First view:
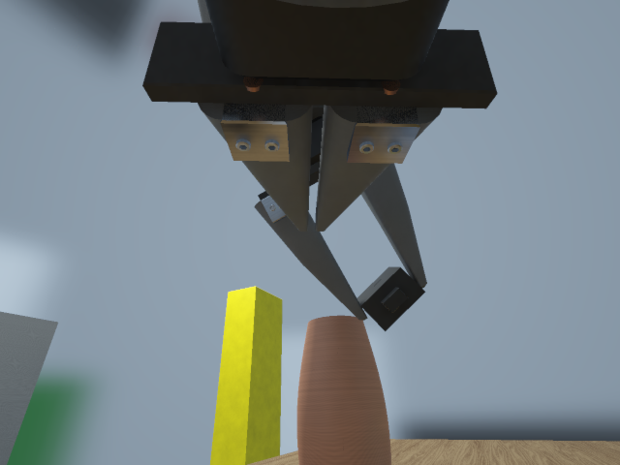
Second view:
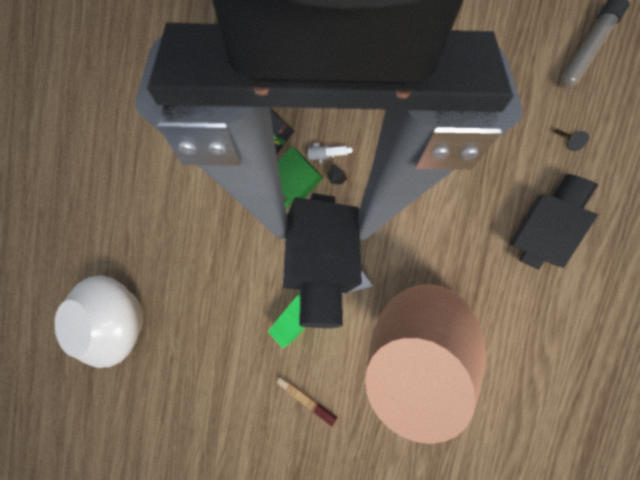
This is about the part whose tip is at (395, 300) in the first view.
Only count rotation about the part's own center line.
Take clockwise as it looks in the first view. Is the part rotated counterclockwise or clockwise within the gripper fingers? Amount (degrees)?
15° counterclockwise
